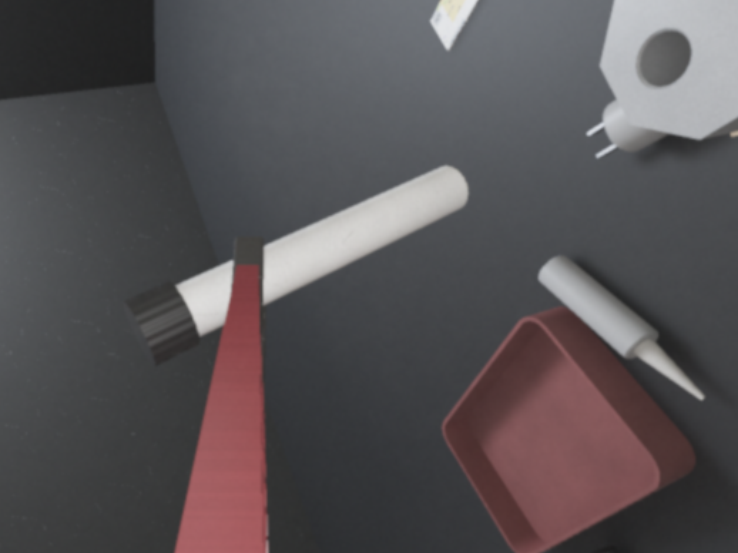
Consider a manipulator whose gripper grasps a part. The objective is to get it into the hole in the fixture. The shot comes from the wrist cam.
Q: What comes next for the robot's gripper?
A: Swing the part's tail end 10° toward the top of the picture and 6° to the far side, pivoting on its tip. Move the part 28.8 mm toward the top of the picture and 13.4 mm to the near side. Then slide it straight in.
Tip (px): (452, 187)
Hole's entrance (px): (662, 59)
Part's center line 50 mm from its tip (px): (329, 245)
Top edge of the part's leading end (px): (447, 167)
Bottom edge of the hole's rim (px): (663, 86)
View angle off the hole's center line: 35°
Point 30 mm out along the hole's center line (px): (596, 68)
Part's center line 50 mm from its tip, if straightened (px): (314, 216)
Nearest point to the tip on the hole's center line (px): (471, 86)
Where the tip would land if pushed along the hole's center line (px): (627, 150)
